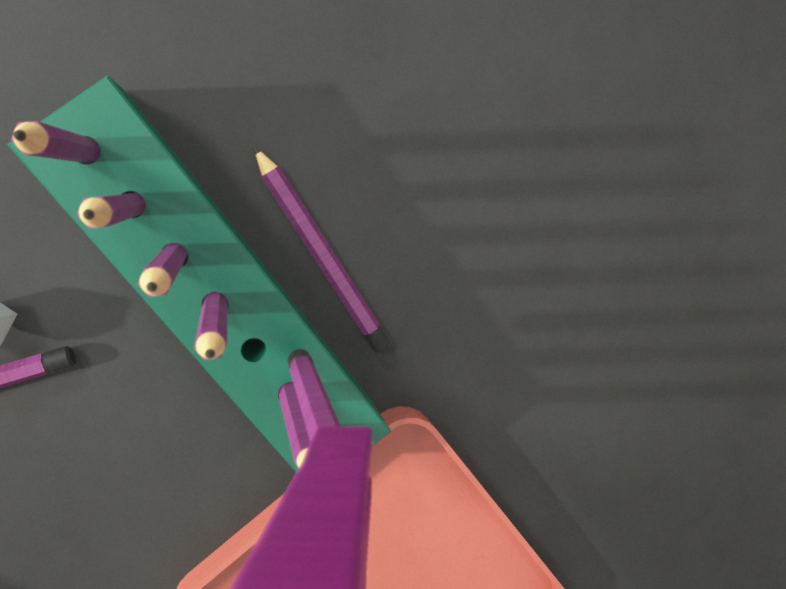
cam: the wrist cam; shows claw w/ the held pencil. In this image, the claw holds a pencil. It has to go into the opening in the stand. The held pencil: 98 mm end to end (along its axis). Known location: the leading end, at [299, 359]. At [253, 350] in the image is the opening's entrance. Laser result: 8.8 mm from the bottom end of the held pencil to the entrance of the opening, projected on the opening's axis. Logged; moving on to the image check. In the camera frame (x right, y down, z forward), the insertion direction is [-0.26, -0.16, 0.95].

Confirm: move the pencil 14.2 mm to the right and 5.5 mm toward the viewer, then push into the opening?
No. That move goes the wrong way. Move the pencil 14.2 mm to the left and 5.5 mm toward the viewer. Then guide it straight in.
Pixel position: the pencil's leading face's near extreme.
[297, 351]
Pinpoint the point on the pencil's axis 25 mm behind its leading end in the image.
[306, 380]
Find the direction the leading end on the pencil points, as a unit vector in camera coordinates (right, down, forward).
[-0.24, -0.15, 0.96]
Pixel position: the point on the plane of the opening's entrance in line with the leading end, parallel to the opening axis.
[296, 353]
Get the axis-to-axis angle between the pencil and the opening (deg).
1°
